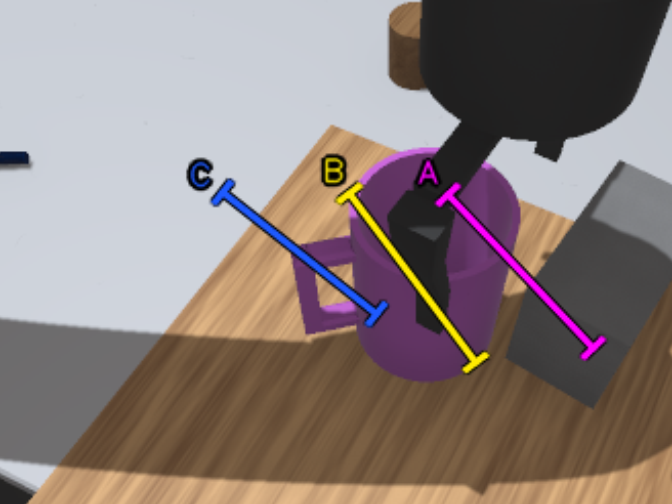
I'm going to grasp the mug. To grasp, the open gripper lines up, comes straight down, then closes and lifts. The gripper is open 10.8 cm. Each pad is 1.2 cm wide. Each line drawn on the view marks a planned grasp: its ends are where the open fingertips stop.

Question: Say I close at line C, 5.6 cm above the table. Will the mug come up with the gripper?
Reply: No.
